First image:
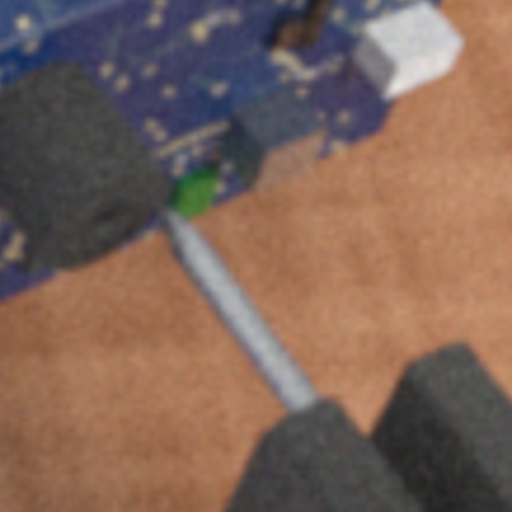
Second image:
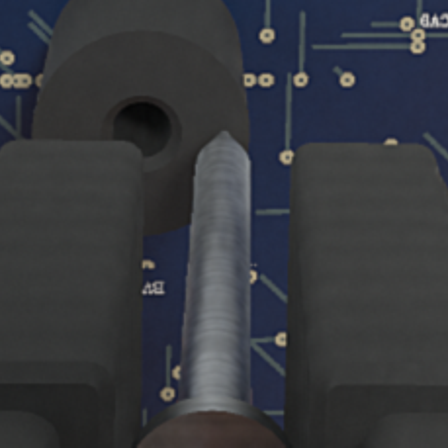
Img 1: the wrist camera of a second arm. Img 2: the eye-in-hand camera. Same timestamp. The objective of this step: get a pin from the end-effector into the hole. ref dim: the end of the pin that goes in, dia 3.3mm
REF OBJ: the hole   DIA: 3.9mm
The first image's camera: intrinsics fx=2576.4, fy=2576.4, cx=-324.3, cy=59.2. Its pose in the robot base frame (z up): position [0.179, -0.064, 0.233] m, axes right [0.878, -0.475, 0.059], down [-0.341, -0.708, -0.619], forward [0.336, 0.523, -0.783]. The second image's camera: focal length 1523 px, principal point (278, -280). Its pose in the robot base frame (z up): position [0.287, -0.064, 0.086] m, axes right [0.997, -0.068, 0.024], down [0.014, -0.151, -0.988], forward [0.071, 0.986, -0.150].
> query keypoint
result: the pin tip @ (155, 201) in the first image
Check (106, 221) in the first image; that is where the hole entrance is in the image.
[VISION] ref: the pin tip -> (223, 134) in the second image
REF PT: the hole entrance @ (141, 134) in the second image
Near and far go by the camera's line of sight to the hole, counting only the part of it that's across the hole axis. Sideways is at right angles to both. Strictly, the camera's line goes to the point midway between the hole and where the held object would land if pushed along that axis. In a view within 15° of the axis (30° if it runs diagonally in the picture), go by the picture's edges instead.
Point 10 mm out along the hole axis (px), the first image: (170, 305)
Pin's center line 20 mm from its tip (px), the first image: (280, 372)
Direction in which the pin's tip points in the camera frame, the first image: [-0.43, -0.71, 0.56]
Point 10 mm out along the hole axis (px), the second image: (137, 207)
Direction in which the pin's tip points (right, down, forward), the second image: [-0.02, -0.12, 0.99]
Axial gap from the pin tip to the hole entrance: 0.2 mm
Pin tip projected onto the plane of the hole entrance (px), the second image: (223, 133)
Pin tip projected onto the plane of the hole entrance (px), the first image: (154, 200)

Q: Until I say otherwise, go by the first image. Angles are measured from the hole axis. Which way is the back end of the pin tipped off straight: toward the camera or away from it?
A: The back end is tipped toward the camera.

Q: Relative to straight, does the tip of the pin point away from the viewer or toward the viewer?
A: away

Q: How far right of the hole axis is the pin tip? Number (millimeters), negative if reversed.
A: +4.6

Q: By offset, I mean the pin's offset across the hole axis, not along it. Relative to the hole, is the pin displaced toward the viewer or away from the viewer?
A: Away from the viewer

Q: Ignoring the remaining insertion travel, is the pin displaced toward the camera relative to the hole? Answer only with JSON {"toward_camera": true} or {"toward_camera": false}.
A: {"toward_camera": false}

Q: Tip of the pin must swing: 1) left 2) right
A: 1

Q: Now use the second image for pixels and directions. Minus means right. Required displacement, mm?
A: 5.3 mm

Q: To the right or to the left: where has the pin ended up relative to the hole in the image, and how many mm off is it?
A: To the right, 5.3 mm

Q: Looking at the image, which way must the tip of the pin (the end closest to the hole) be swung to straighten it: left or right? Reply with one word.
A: left
